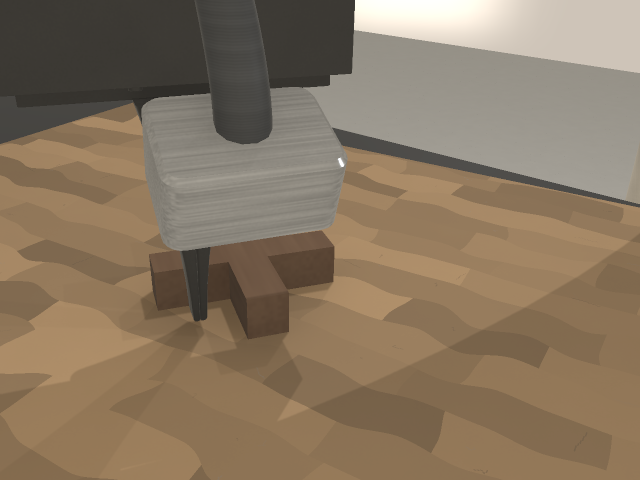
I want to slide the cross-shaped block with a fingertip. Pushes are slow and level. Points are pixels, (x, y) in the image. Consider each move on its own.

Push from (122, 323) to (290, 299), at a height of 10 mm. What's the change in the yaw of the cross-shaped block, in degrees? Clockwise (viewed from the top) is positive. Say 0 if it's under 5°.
-28

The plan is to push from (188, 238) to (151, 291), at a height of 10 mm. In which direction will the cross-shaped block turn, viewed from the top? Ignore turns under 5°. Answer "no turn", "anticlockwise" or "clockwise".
anticlockwise

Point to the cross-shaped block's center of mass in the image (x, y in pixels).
(244, 268)

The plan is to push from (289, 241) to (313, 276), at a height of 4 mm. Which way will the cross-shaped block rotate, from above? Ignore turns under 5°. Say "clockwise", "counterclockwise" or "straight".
clockwise

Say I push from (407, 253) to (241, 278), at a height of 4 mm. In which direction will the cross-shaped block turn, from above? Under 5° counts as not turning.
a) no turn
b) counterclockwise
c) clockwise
a

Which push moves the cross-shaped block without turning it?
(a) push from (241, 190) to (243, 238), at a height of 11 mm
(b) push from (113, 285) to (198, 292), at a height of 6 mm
(a)

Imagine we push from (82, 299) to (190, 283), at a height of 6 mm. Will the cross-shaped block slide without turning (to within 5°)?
Yes.

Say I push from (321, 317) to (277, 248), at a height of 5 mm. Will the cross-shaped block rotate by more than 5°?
Yes

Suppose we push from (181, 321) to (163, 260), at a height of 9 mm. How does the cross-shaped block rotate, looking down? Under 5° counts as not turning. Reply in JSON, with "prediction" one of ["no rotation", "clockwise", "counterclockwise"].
{"prediction": "clockwise"}

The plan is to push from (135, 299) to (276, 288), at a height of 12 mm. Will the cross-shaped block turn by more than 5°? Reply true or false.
true

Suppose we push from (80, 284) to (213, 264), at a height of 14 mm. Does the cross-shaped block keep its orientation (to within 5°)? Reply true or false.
true

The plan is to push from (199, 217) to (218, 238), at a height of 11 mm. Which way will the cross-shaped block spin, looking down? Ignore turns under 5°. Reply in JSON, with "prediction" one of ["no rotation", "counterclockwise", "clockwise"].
{"prediction": "no rotation"}

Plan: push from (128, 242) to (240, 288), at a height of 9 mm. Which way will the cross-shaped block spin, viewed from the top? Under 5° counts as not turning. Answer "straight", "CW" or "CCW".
CCW
